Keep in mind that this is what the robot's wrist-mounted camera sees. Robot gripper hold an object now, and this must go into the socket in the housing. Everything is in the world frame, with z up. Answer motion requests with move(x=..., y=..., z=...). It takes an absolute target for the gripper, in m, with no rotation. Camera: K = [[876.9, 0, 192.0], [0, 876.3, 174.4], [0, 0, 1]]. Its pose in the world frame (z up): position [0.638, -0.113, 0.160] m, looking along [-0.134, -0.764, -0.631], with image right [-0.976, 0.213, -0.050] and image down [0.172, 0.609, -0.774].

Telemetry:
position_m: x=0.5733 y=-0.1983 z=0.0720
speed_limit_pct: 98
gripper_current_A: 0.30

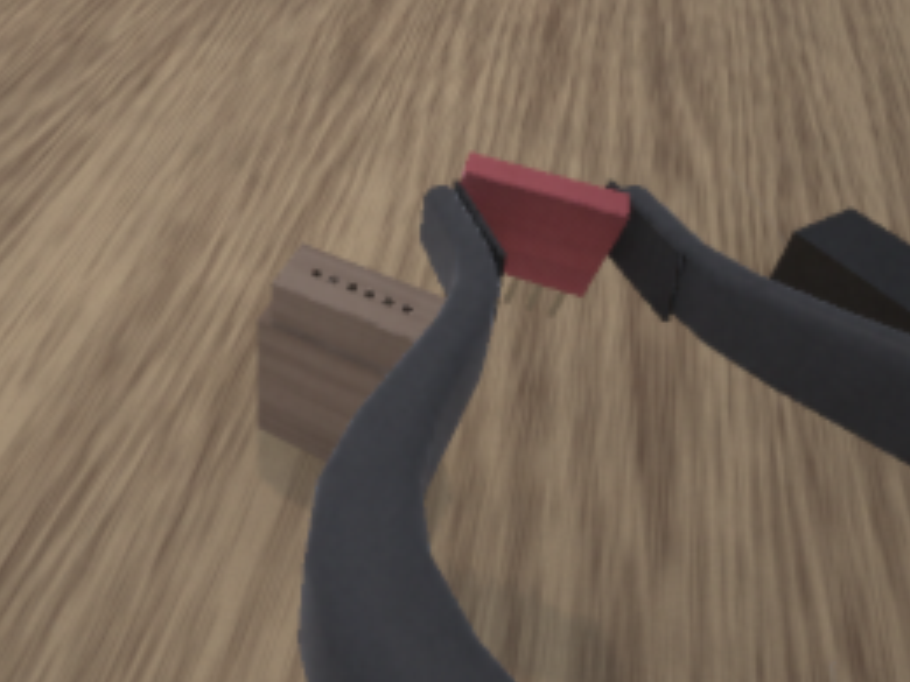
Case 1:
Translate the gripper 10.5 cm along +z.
move(x=0.5733, y=-0.1983, z=0.1770)

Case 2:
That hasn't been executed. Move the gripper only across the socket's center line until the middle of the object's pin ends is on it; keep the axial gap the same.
move(x=0.5902, y=-0.2127, z=0.0720)
